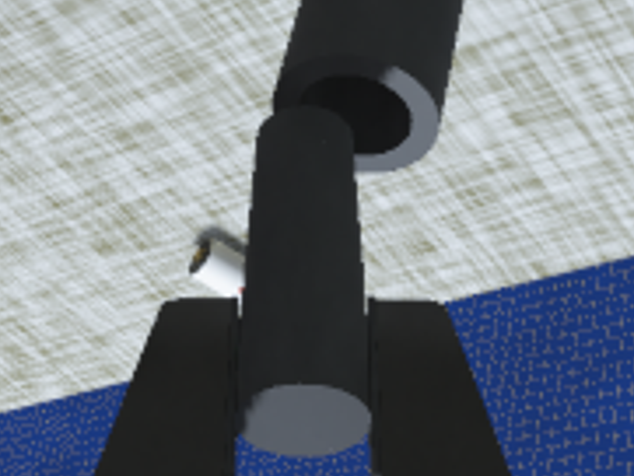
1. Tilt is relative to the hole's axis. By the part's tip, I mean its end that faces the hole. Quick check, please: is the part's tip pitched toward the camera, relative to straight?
No
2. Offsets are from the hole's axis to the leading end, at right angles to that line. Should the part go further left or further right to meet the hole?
right
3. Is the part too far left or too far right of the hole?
left
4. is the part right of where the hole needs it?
no
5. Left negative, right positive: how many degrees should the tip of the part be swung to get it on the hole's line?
10.7°
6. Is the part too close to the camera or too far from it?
Too far
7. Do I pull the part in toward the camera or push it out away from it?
Pull it in toward the camera, 2 mm.
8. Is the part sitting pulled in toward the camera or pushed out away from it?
Pushed out away from the camera, 2 mm.
